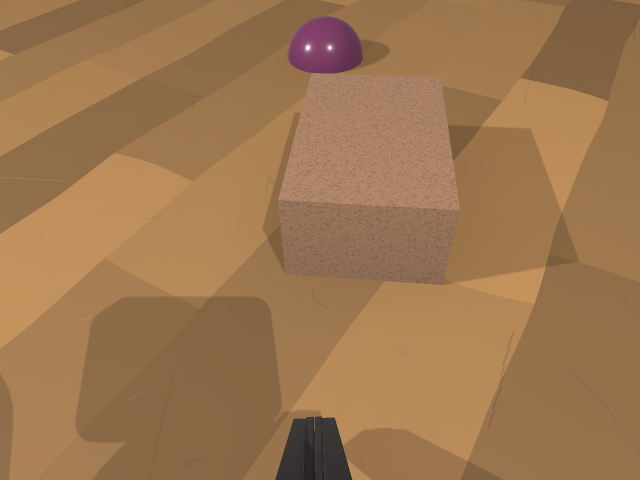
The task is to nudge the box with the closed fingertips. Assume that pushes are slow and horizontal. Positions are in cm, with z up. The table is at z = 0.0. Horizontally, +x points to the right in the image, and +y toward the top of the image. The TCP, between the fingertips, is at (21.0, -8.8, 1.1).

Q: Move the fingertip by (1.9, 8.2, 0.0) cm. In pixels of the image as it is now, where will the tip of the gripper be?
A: (366, 223)

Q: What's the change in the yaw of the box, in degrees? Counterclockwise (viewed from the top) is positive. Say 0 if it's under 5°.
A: 0

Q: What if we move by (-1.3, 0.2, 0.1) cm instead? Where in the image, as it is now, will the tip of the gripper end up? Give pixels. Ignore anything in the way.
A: (266, 421)

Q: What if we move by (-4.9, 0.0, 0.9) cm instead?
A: (122, 415)

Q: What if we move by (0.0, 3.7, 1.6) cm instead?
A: (314, 283)
